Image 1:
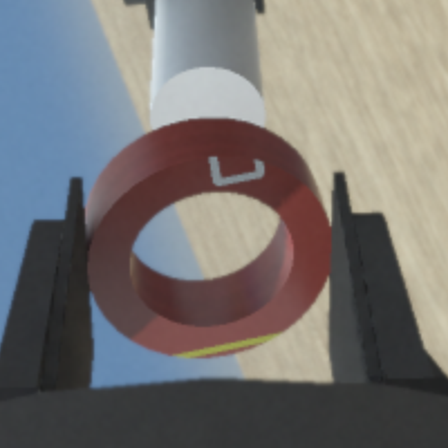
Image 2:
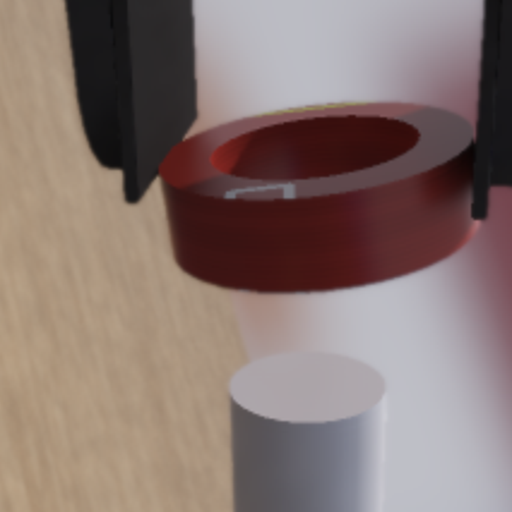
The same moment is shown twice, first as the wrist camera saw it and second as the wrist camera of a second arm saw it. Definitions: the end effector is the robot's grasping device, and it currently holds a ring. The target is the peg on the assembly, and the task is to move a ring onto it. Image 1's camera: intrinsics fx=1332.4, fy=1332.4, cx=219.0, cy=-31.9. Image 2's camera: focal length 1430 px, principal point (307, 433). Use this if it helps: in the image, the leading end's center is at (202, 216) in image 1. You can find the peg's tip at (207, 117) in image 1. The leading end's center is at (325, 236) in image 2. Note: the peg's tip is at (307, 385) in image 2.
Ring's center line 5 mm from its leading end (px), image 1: (210, 251)
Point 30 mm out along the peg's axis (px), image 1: (212, 336)
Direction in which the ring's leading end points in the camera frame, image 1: [-0.14, -0.43, 0.89]
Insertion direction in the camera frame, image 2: [0.00, 0.88, 0.48]
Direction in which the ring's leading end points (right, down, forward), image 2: [0.12, 0.88, 0.46]
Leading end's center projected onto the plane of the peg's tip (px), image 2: (324, 357)
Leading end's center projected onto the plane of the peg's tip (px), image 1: (201, 158)

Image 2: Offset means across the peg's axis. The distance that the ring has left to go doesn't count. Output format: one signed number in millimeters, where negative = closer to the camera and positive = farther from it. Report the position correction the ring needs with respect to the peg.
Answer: -4.4

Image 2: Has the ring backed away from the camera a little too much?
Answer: Yes

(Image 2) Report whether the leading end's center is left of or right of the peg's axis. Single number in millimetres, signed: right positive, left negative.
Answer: 1.2

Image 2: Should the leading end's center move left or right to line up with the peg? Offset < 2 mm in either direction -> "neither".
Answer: neither

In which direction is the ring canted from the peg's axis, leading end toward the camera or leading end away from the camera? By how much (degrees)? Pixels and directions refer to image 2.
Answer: Toward, 1 degree

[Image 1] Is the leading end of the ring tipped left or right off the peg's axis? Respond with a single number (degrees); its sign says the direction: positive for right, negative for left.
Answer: -7

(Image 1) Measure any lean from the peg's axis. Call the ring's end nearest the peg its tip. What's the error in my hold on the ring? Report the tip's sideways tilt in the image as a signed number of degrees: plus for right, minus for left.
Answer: -7°
